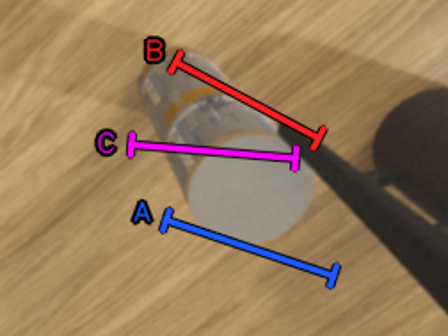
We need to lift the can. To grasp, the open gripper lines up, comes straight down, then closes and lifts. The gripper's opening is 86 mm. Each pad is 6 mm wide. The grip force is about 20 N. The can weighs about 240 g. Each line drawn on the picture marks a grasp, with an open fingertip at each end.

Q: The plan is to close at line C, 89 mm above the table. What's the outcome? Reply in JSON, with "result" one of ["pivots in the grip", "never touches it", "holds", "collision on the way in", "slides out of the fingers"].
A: {"result": "holds"}
